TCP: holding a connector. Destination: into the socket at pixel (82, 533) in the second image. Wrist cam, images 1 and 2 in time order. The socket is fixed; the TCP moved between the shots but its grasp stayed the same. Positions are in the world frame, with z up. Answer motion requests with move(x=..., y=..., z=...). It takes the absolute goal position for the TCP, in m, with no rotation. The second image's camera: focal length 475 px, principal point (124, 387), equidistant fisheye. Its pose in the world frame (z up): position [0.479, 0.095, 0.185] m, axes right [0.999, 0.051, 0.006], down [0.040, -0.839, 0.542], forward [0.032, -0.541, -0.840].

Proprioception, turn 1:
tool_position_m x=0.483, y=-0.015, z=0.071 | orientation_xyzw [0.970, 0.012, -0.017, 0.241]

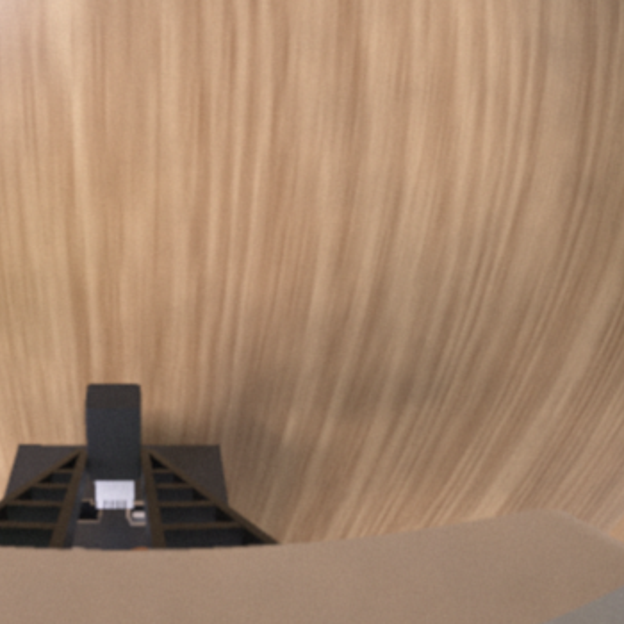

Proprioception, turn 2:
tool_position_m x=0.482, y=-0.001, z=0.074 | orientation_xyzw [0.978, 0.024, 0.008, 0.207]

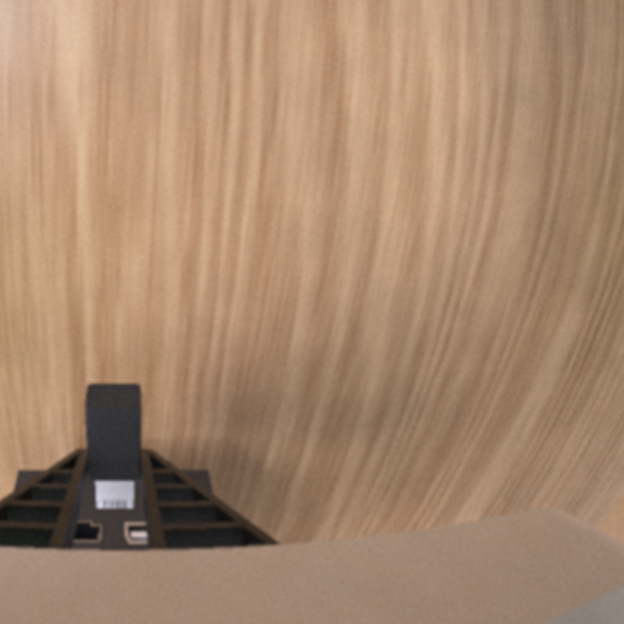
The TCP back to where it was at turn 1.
move(x=0.483, y=-0.015, z=0.071)
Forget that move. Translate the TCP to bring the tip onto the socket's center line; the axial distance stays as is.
move(x=0.470, y=-0.002, z=0.071)
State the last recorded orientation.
[0.978, 0.024, 0.008, 0.207]
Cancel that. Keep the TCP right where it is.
move(x=0.482, y=-0.001, z=0.074)
